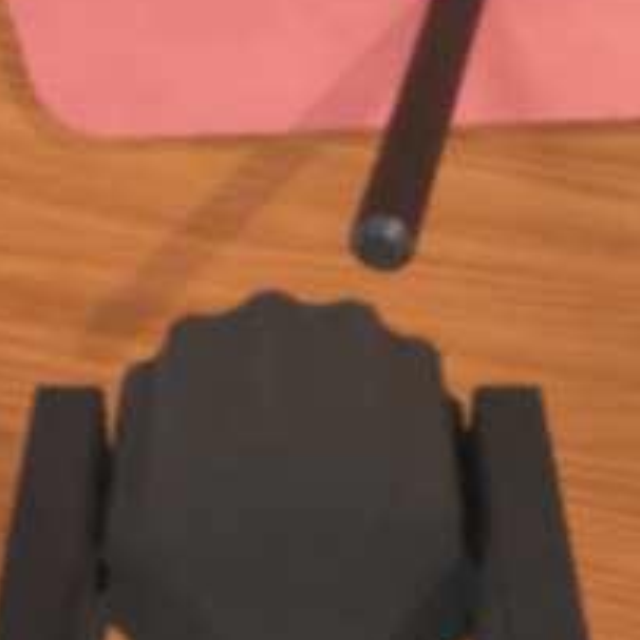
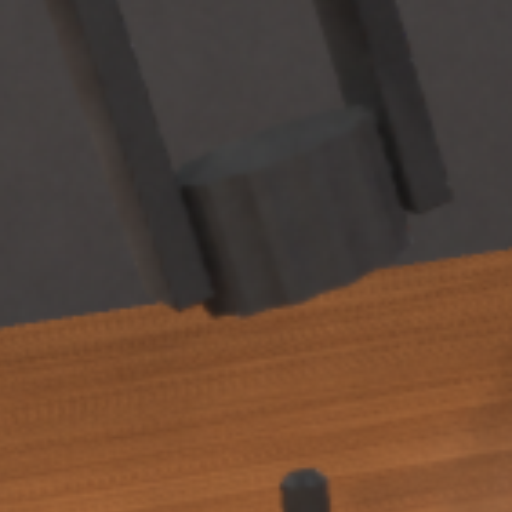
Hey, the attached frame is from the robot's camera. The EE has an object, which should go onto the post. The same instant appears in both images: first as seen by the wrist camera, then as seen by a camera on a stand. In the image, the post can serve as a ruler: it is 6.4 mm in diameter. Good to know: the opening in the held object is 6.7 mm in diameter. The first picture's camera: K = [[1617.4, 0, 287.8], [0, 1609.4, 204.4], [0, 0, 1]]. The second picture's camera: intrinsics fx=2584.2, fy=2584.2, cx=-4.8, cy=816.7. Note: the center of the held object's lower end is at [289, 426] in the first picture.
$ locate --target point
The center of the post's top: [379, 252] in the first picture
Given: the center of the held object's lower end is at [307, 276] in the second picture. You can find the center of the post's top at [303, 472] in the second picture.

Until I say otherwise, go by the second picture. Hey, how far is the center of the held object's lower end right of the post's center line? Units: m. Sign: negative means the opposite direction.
0.003

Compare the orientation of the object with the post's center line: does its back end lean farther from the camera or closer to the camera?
Closer

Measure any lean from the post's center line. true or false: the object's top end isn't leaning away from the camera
true

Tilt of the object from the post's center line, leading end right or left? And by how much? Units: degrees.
Right, 13°

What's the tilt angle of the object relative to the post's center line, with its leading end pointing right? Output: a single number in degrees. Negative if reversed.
13

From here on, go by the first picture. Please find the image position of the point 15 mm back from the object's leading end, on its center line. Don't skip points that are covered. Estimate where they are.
[289, 568]

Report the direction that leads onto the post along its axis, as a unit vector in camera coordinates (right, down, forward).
[0.22, -0.56, 0.80]

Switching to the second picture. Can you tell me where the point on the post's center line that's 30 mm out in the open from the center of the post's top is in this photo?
[283, 245]

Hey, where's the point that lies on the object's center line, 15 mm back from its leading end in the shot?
[271, 165]

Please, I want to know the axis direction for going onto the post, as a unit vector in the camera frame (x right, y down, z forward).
[0.13, 0.93, 0.34]

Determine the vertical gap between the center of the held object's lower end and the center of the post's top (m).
0.026 m

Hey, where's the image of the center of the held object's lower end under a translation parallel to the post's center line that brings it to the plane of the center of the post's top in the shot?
[323, 469]

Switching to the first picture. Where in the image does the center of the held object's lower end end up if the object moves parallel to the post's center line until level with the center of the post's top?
[351, 242]

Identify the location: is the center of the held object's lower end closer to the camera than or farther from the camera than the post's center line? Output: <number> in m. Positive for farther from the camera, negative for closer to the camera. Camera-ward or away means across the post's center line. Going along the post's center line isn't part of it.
0.000
